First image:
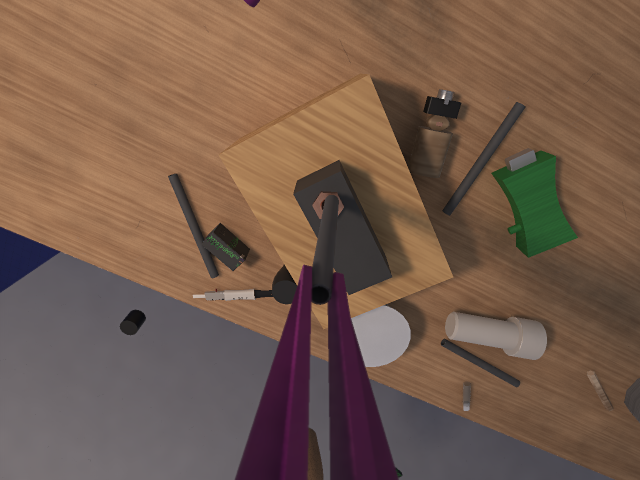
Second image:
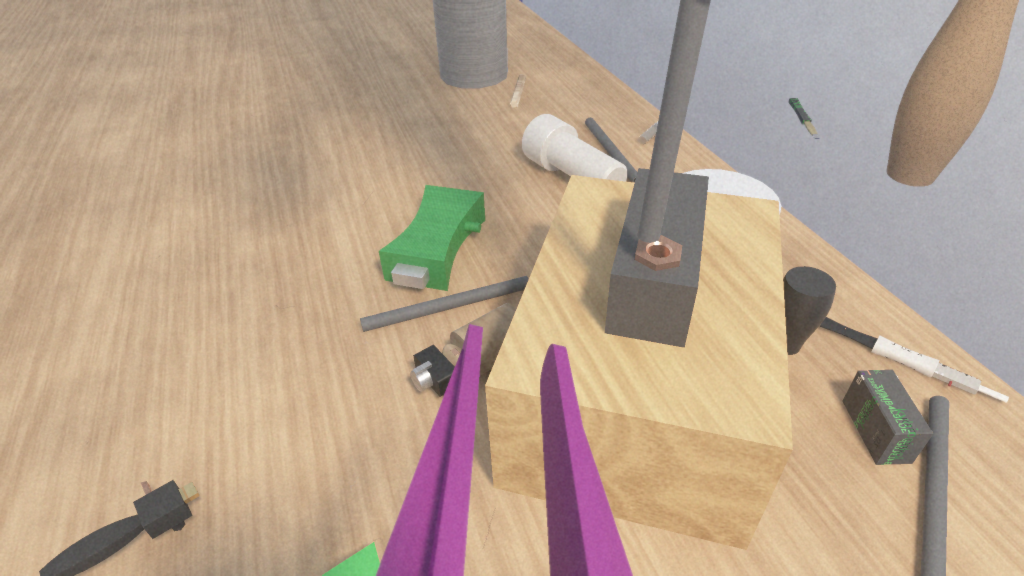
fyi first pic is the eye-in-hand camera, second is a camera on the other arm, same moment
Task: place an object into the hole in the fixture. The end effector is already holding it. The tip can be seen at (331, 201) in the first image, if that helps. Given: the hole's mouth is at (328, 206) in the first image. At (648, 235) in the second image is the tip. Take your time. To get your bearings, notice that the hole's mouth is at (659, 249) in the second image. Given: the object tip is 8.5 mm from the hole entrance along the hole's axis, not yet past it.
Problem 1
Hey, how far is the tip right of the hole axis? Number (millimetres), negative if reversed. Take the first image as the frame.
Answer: 2
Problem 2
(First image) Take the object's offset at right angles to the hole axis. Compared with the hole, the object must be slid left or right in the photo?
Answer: Left
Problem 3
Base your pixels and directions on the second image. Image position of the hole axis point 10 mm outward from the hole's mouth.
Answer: (662, 227)
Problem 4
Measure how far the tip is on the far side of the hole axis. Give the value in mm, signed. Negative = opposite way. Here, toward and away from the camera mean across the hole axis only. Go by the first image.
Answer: -6
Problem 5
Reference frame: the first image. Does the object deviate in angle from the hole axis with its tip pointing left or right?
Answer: Right
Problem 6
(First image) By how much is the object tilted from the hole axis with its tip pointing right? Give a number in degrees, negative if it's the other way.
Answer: 2.9
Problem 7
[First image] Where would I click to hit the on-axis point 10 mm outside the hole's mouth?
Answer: (328, 212)
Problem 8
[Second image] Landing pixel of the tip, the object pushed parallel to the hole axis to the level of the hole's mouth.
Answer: (645, 254)
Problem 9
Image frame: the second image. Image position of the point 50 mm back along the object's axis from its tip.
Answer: (674, 104)
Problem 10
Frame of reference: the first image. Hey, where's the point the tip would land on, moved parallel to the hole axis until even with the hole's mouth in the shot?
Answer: (331, 196)
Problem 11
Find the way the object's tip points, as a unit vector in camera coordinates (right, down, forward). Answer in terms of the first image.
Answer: [0.07, -0.40, 0.92]
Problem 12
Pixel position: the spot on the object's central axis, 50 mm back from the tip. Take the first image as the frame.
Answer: (327, 236)
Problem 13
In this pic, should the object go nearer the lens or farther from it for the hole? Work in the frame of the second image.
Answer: Farther
